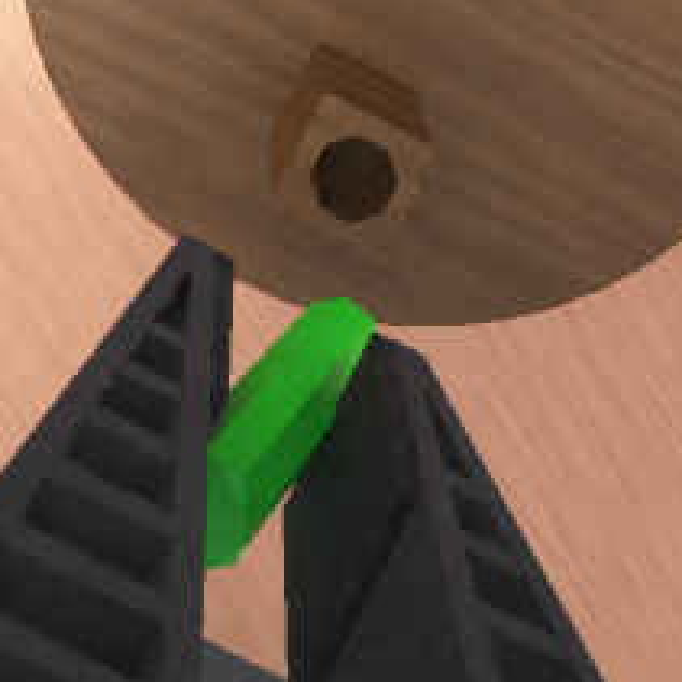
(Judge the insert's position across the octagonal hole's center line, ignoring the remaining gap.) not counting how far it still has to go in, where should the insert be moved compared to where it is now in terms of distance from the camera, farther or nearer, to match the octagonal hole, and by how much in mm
nearer, 5.9 mm
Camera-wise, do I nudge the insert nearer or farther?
nearer
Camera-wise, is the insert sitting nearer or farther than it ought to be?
farther
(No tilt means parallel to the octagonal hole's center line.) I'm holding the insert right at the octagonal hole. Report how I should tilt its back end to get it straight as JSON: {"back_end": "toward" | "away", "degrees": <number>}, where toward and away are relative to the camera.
{"back_end": "away", "degrees": 8}
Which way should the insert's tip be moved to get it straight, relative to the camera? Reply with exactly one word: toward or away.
toward
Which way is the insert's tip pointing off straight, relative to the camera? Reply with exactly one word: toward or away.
away
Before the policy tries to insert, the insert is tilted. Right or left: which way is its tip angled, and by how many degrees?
Right, 20 degrees
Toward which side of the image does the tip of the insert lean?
Right
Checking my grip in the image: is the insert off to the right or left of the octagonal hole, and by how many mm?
Left, 3.6 mm
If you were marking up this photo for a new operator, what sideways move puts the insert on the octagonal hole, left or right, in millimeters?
Right, 3.6 mm
